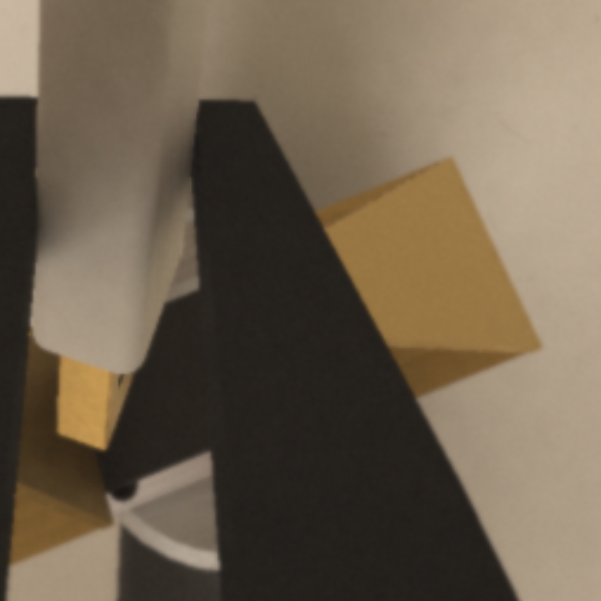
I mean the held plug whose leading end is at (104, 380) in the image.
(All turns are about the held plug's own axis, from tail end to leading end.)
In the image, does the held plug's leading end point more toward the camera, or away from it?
away

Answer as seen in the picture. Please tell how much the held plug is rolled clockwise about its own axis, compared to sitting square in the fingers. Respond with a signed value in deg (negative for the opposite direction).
18.8
